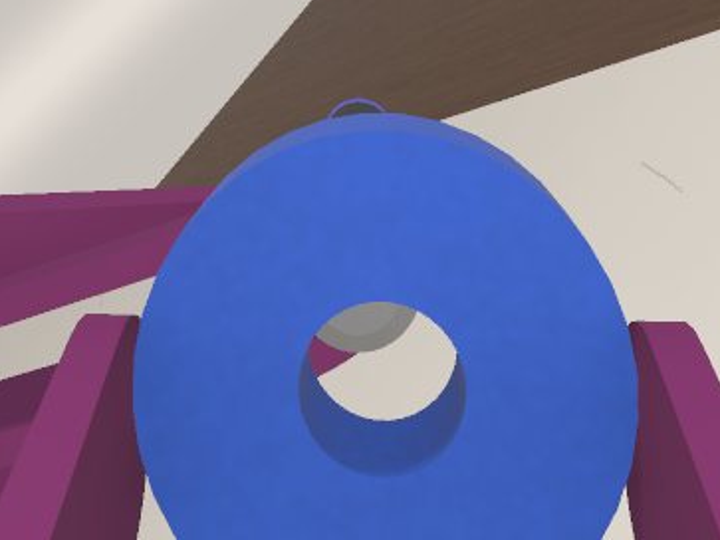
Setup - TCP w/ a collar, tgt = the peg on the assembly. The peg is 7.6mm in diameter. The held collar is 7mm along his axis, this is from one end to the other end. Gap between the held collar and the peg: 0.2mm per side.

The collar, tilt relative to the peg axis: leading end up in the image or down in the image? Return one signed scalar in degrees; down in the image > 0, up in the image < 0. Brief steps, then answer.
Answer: Leading end at (382, 341)
10 mm back along its center line: (381, 414)
If it were straight, that would be at (386, 403)
The difference has a component of 11.0 px down in the image
At about 23.8 px/mm, that's 11.0 / 23.8 = 0.5 mm
Its rear end leans asin(0.5 / 10) = 3° that way, so its leading end points up in the image
=> -3
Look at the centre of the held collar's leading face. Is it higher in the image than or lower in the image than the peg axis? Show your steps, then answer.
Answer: Leading end at (382, 341), peg at (357, 290)
Gap along the axis ≈ 5.2 mm
Pushed straight on, it lands at (380, 317)
Its miss has a component of 27.1 px down in the image
Scale that way ≈ 18.22 px/mm
Offset = 27.1 / 18.22 = 1.5 mm
=> lower
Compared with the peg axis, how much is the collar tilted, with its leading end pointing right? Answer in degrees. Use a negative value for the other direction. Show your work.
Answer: Leading end at (382, 341)
10 mm back along its center line: (381, 414)
If it were straight, that would be at (386, 403)
The difference has a component of 4.9 px left
At about 22.32 px/mm, that's 4.9 / 22.32 = 0.2 mm
Its rear end leans asin(0.2 / 10) = 1° that way, so its leading end points right
=> 1
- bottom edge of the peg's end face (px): (357, 335)
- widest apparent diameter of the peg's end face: 90 px
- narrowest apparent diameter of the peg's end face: 85 px
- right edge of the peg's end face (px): (400, 290)
